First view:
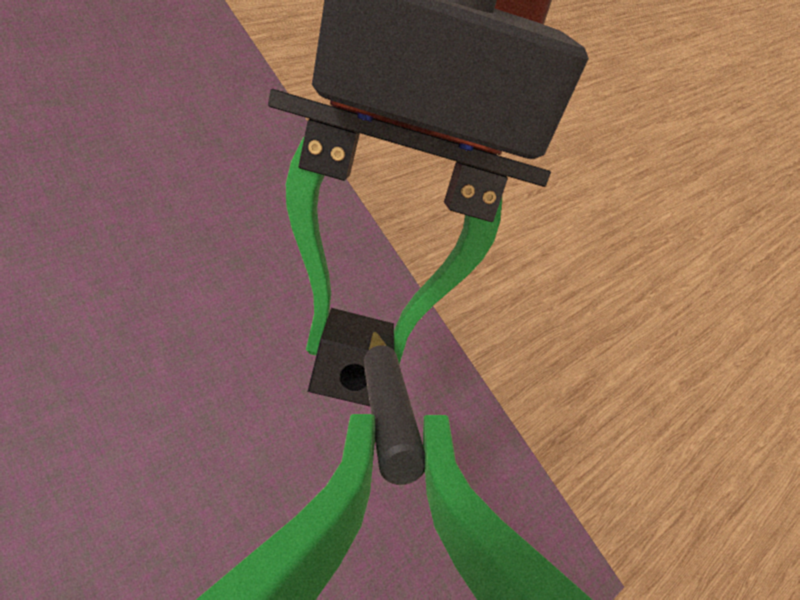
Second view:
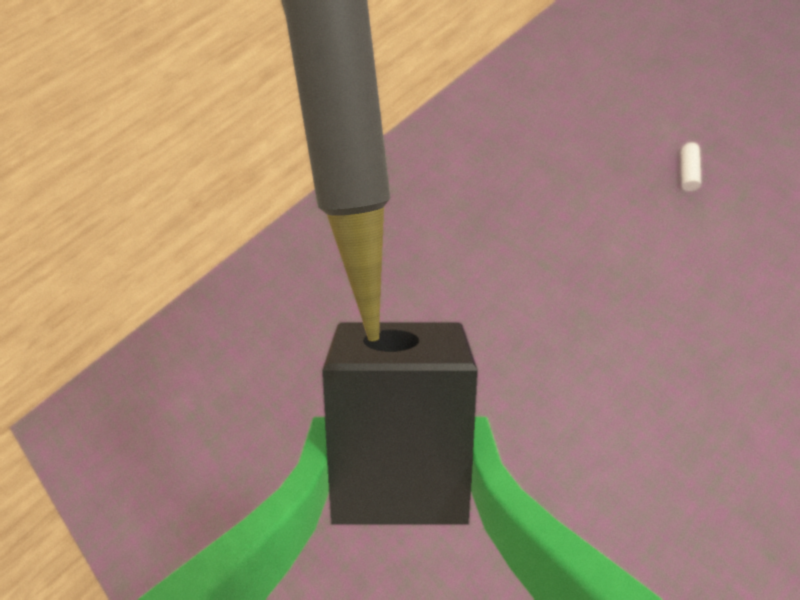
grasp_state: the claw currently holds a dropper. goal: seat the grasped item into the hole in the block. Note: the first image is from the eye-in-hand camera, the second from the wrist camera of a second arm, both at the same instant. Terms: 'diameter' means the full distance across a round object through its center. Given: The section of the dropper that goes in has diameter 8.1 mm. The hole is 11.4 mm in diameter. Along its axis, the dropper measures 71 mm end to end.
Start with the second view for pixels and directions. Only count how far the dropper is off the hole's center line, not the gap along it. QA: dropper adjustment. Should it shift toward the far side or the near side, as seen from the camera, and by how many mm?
Far side, 22.7 mm
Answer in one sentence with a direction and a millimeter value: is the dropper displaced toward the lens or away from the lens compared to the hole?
It is displaced 22.7 mm toward the lens.
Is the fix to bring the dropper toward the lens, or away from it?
Away from the lens, 22.7 mm.
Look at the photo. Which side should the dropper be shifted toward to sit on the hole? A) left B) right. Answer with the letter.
B
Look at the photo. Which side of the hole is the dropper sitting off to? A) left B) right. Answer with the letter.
A
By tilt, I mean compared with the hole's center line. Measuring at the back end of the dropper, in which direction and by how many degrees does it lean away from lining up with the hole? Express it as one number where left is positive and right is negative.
+6°
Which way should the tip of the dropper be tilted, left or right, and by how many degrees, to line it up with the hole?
Left, 6 degrees
